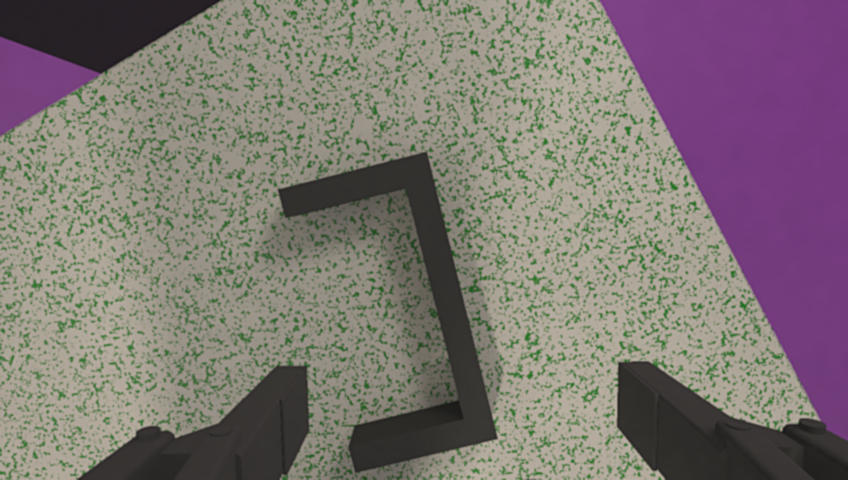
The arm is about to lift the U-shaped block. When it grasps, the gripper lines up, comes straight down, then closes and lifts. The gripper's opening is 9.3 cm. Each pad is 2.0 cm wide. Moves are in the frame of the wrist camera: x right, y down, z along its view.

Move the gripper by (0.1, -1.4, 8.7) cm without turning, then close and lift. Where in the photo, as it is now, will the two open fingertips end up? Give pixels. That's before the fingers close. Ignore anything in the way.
(351, 311) and (549, 309)

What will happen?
The fingers miss it, and close on air.
